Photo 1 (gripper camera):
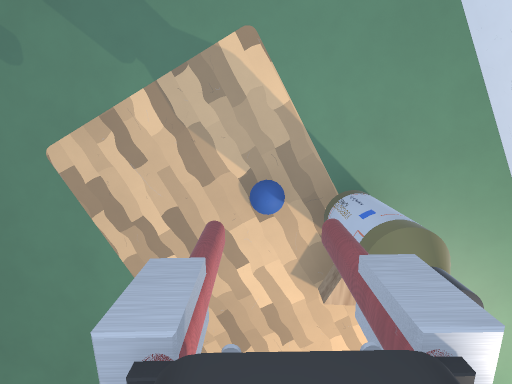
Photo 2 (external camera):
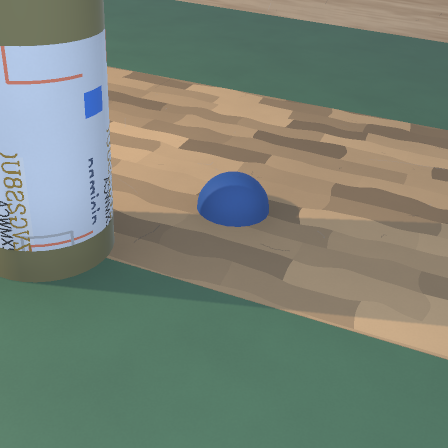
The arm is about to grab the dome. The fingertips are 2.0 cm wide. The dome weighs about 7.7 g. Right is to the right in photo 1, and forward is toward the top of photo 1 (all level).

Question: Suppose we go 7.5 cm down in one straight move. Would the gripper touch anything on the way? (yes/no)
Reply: no
